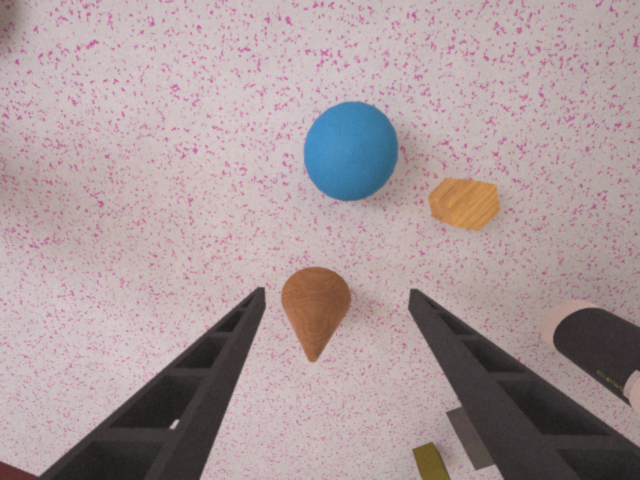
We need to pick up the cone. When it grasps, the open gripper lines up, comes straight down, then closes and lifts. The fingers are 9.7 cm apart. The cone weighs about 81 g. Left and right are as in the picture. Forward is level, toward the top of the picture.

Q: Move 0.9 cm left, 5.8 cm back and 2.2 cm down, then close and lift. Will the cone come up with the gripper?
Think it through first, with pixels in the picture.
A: Open fingertips: (264, 345) and (380, 346)
Their height above the table: 6.0 cm
Way in: clear.
The fingers overlap it by 2.3 cm from their tips.
Width at the pads: 2.5 cm
Once gripped, the pads press on it about 25° from head-on.
Weight: about 81 g
Center of mass: (315, 311), 0.6 cm horizontally from the middle of where it's gripped
The pads can hold that.
Answer: Yes
